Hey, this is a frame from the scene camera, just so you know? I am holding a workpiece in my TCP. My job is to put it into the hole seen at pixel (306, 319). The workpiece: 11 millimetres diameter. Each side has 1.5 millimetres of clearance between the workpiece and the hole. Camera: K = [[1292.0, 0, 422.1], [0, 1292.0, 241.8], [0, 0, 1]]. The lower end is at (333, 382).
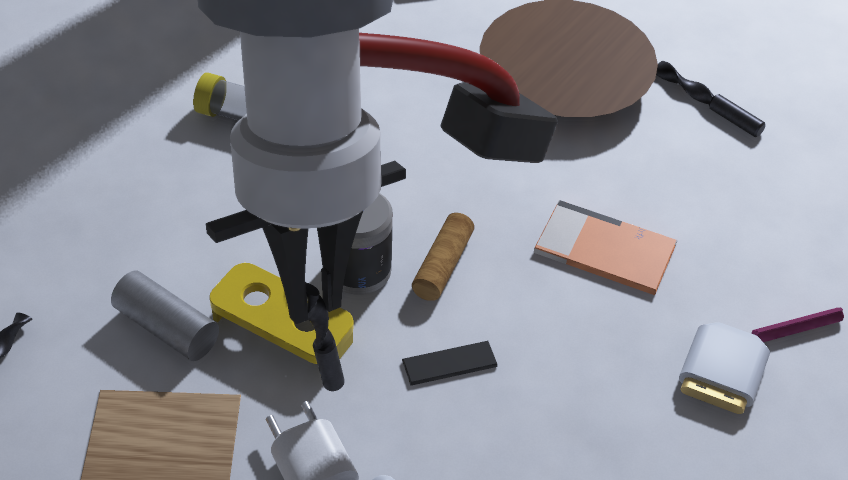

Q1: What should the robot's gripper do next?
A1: Tilt the workpiece's upper end 7° right and 3° farther from the camera, pivoting on its lower end. Shift the workpiece 12.3 mm left and 41.7 mm farther from the camera. Then guide it straight in.
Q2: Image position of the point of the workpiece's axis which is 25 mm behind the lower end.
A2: (327, 356)
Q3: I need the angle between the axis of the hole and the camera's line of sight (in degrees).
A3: 38
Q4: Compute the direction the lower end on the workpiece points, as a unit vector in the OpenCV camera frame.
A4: [0.08, 0.60, 0.79]
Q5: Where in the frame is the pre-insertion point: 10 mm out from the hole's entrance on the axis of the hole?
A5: (306, 308)
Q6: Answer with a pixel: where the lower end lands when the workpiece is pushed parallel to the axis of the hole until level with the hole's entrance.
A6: (334, 385)
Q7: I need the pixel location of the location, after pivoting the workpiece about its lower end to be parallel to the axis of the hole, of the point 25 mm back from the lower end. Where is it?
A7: (333, 353)
